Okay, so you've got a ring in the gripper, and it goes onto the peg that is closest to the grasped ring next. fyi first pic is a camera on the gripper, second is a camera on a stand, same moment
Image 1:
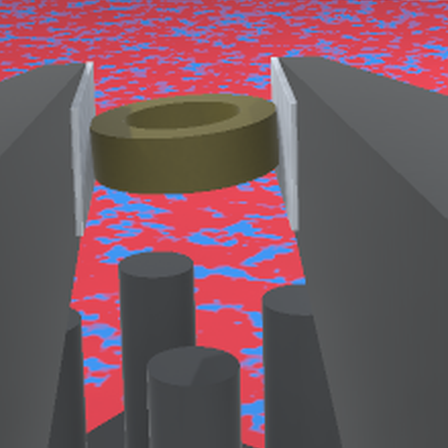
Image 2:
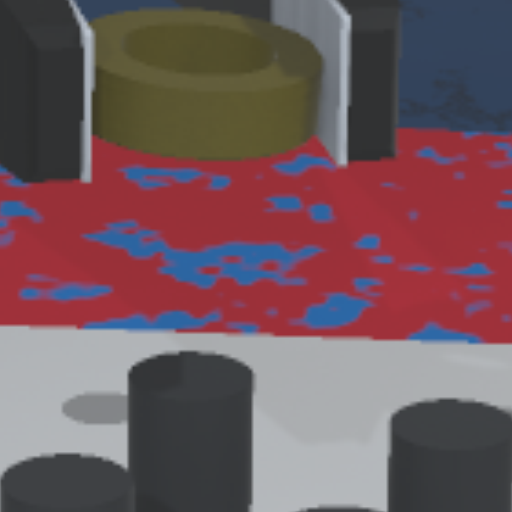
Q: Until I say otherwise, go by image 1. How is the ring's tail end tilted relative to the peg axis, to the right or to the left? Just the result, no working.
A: left

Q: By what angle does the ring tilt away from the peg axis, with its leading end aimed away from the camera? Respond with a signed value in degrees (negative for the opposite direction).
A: -1
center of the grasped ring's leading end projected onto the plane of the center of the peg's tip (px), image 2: x=190, y=375
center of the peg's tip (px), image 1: x=193, y=365
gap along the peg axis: 0.0284 m
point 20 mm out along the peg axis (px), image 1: x=188, y=227
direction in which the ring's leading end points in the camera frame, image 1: [0.10, 0.99, 0.14]
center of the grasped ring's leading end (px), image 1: x=187, y=167
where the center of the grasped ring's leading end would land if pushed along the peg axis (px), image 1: x=193, y=365
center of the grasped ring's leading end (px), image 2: x=193, y=117
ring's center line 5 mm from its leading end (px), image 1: x=183, y=132
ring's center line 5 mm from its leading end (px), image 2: x=196, y=71
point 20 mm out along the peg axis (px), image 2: x=192, y=195
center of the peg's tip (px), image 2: x=190, y=375
